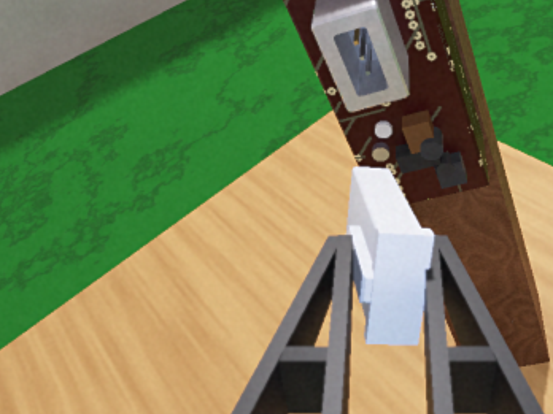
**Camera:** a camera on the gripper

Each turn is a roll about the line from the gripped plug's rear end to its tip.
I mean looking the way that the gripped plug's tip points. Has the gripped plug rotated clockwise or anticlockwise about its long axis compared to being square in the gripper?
clockwise
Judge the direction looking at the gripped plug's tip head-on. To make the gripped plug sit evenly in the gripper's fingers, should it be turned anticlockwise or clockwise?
clockwise
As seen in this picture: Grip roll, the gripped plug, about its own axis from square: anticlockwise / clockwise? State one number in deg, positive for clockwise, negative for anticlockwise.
7
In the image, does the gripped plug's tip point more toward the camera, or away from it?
away
